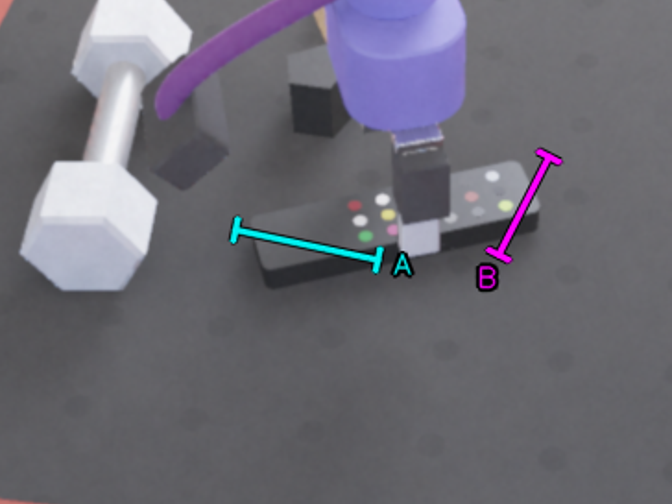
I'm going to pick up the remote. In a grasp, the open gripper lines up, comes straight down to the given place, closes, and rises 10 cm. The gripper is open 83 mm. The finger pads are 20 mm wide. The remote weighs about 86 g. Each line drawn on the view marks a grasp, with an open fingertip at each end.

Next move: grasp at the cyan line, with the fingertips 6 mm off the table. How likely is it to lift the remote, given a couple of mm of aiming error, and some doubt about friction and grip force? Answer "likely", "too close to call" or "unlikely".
unlikely
